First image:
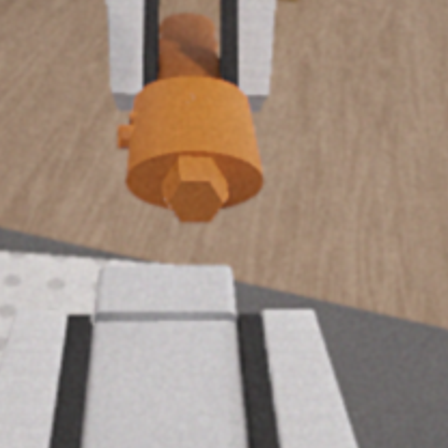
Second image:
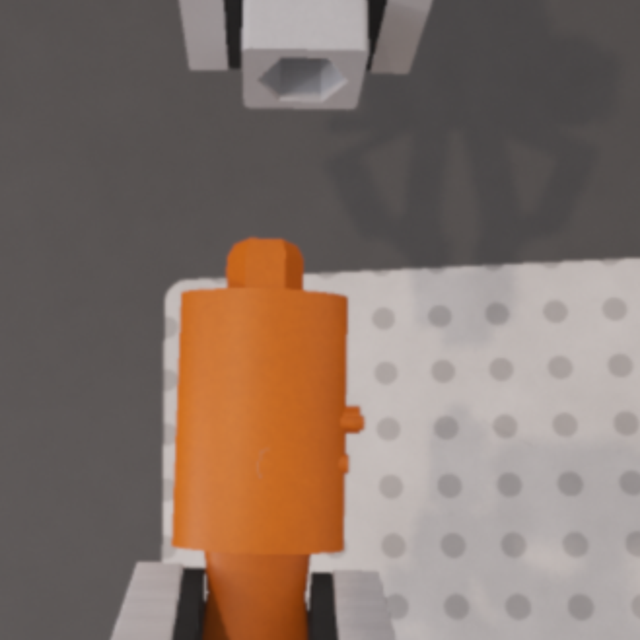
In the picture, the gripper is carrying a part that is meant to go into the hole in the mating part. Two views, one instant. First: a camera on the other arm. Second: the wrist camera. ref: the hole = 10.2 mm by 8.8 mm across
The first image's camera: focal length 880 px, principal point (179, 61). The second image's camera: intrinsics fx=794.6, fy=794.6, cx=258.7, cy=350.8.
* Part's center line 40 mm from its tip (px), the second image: (256, 603)
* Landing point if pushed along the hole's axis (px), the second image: (269, 82)

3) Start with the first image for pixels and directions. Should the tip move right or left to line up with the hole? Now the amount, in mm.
Left, 4 mm

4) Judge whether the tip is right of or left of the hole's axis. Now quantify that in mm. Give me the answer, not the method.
Right, 4 mm
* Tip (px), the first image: (195, 202)
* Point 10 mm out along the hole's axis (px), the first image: (164, 252)
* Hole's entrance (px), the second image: (302, 80)

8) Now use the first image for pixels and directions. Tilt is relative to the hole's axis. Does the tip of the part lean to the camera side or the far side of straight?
It leans to the camera side, by 7°.

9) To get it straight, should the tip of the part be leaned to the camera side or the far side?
Lean it 7° to the far side.
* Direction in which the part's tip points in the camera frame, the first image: [0.01, 0.34, -0.94]
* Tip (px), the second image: (265, 245)
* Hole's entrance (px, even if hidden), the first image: (164, 311)
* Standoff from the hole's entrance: 21 mm
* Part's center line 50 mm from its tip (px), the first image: (189, 68)
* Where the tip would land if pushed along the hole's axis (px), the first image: (201, 315)

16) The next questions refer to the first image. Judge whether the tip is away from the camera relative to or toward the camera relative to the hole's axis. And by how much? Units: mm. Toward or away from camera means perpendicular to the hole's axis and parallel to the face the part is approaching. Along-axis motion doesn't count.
Away, 1 mm

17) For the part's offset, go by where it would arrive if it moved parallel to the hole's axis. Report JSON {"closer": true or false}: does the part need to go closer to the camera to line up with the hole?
{"closer": true}

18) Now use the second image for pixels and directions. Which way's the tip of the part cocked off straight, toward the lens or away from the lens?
Toward

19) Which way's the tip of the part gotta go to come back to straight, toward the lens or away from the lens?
Away

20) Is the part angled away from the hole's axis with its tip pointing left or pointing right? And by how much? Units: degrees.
Right, 1 deg
